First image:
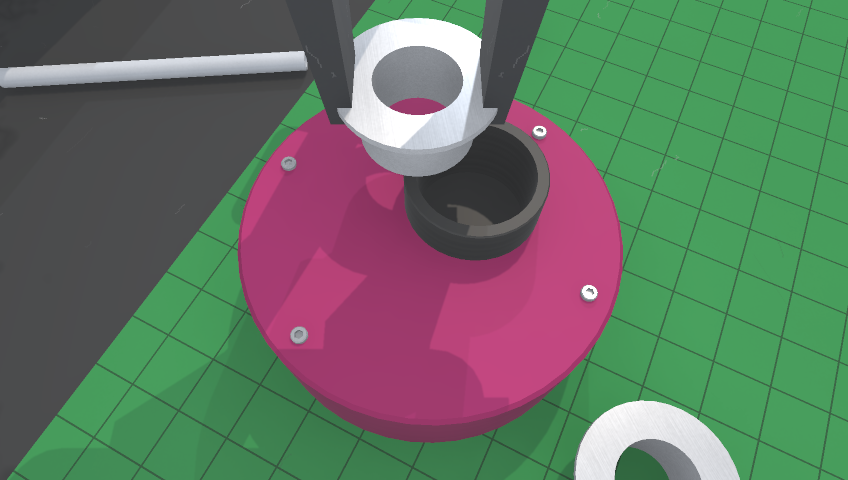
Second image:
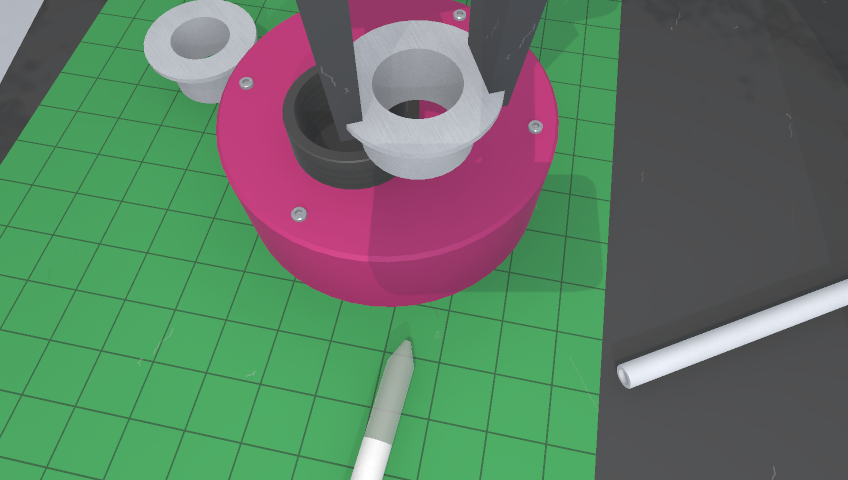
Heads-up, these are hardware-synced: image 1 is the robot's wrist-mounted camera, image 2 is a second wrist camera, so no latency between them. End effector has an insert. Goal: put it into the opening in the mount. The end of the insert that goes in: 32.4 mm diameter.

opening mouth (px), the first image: [476, 172]
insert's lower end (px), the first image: [417, 129]
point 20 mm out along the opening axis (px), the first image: [484, 125]
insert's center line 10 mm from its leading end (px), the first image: [417, 105]
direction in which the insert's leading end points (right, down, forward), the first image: [0.00, 0.44, 0.90]
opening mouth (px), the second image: [351, 105]
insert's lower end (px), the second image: [417, 131]
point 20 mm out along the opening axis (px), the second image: [342, 52]
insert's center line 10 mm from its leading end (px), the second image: [417, 107]
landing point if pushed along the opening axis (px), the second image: [417, 132]
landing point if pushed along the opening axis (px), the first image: [417, 129]
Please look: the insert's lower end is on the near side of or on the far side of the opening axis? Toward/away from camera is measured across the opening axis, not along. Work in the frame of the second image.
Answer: near side
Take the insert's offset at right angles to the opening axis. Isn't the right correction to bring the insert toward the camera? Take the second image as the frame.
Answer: No
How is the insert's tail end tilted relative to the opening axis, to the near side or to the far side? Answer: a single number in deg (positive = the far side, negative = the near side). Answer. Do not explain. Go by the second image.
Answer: -0.5
